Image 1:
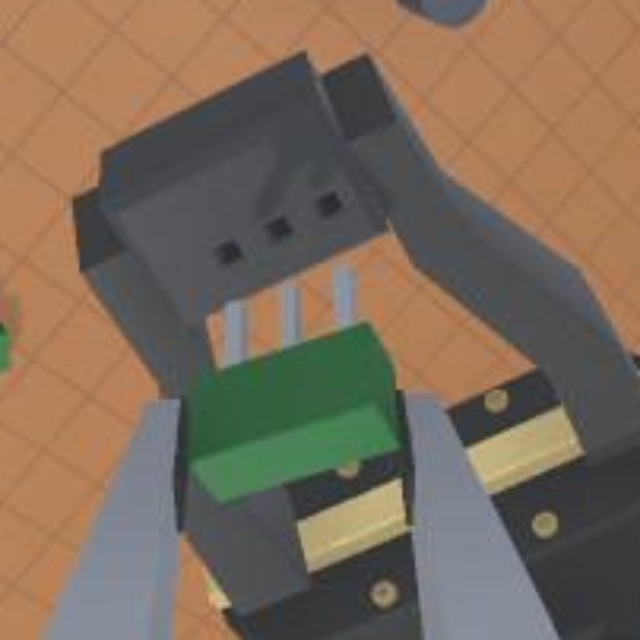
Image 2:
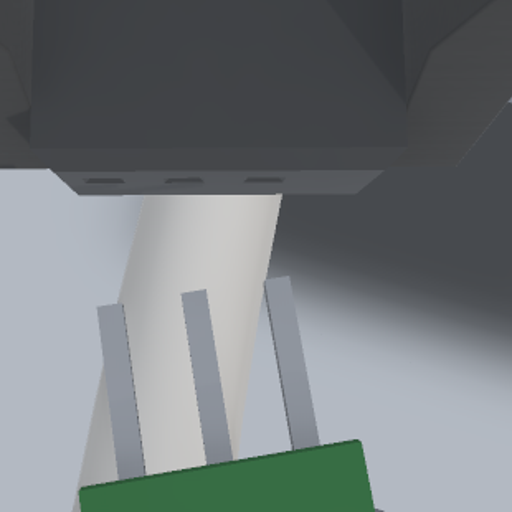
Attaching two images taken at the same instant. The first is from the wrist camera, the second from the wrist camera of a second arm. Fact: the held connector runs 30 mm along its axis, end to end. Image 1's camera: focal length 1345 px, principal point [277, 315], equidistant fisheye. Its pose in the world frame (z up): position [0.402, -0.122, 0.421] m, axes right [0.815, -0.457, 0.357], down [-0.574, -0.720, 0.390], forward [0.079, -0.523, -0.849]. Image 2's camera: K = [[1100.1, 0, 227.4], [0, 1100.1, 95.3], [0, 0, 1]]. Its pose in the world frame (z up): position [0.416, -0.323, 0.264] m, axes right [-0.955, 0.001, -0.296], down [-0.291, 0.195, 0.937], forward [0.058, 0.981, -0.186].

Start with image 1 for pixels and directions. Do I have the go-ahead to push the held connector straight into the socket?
No. Swing the held connector's tail end 6.3 degrees right and 9.6 degrees towards the camera, pivoting on its tip. Shift the held connector 3.1 mm towards the camera. Then push it straight in.
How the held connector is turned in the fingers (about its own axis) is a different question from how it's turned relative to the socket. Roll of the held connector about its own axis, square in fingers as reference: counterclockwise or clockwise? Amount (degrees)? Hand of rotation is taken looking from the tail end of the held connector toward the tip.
23.1 degrees counterclockwise
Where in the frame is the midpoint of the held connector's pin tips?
[289, 289]
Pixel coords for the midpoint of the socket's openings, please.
[278, 230]
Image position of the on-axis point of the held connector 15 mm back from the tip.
[291, 368]
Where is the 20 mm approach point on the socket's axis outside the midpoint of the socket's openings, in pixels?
[293, 305]
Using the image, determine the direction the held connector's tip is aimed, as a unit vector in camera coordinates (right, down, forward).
[-0.01, -0.69, 0.72]
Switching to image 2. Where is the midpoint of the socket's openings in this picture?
[184, 180]
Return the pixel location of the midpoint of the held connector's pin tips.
[193, 293]
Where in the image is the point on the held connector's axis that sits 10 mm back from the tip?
[210, 400]
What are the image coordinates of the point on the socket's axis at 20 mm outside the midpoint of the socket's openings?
[184, 386]
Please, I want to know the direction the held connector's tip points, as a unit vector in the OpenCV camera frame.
[-0.16, -0.94, 0.31]
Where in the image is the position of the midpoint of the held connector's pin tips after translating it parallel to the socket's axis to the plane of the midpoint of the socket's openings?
[193, 176]
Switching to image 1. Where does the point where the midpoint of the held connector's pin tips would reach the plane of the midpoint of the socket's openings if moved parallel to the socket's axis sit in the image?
[281, 248]
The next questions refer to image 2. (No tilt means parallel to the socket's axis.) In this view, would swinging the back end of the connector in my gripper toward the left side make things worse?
No
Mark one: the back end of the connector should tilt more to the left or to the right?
left
